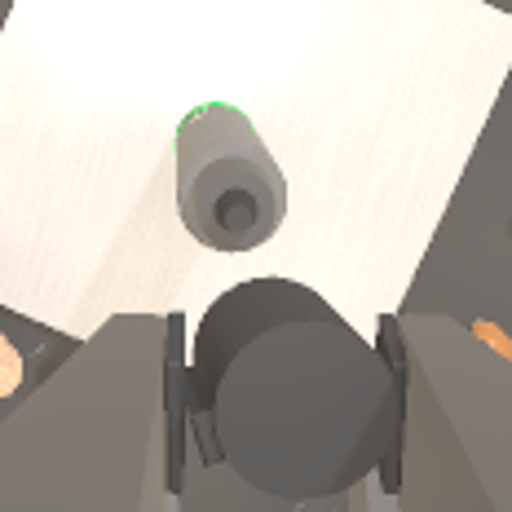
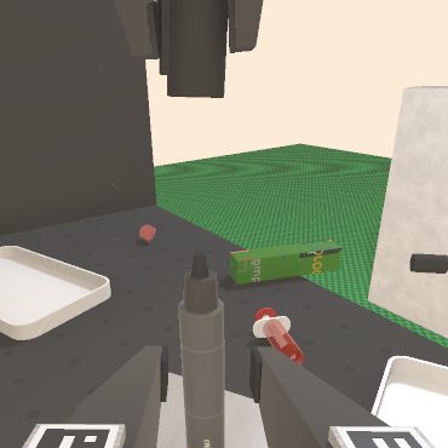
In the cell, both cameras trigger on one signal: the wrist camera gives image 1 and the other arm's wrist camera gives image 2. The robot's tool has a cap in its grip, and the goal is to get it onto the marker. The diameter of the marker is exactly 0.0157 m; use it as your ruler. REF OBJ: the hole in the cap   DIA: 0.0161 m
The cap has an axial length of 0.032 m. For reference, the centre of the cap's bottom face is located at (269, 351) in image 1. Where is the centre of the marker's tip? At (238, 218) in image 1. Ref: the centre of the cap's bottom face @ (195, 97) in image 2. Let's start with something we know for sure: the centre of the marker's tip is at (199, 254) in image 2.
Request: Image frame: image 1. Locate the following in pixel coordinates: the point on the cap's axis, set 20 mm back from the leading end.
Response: (290, 386)
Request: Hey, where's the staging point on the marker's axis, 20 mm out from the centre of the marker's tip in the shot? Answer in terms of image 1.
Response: (244, 238)
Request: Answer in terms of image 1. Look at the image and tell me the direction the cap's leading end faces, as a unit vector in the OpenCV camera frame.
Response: [-0.10, -0.04, 0.99]
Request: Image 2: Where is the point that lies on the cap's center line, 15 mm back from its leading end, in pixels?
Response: (196, 46)
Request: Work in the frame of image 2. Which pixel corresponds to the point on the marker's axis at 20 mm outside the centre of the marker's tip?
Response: (197, 207)
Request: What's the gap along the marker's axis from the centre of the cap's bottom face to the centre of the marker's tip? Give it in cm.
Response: 6.09 cm
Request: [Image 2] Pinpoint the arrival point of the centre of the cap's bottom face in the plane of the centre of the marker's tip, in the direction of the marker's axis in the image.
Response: (200, 261)
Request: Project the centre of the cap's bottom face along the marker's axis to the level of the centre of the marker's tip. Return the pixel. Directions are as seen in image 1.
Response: (244, 263)
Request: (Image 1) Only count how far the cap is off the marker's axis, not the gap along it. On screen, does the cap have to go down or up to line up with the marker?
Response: Up
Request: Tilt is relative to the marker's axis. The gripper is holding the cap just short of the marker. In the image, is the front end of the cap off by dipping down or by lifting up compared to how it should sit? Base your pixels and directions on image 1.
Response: down
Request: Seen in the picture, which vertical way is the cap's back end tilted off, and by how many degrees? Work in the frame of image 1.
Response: Up, 2.8°
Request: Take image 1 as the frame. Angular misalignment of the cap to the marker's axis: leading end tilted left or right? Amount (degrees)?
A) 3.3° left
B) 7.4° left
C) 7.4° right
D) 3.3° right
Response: A
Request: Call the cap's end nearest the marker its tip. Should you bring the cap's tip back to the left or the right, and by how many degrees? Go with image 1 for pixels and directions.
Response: The right, 3.3°
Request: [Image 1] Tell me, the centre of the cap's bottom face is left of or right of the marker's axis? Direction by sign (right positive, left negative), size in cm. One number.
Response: 0.10
